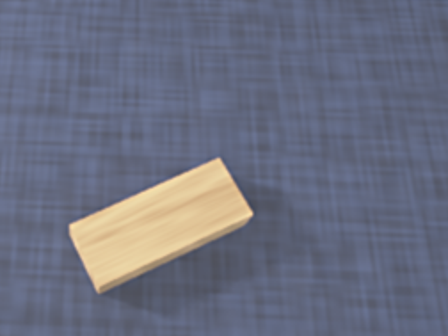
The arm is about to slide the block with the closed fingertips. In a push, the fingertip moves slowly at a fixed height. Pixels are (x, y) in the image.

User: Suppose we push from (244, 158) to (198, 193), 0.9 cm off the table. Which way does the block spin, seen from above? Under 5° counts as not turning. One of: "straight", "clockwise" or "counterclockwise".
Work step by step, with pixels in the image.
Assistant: In the image, it goes mostly left.
The center of mass is at (159, 225).
The push's line passes through the center of mass.
Pushing left, through the center of mass, slides it with almost no turn.
Answer: straight
